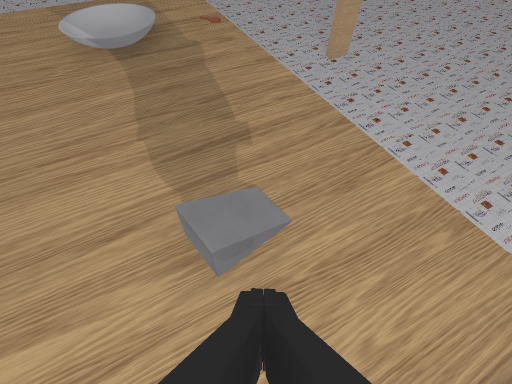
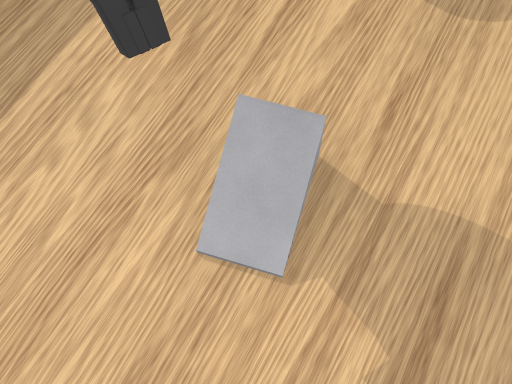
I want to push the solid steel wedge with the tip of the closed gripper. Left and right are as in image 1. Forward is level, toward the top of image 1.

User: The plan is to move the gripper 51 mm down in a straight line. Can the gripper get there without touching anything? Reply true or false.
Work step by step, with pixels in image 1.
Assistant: Path of the gripper's tip: (262, 316) to (259, 339)
Height above the table: 52 mm to 1 mm
After 45 mm, a finger hits the table at (260, 358).
Answer: false
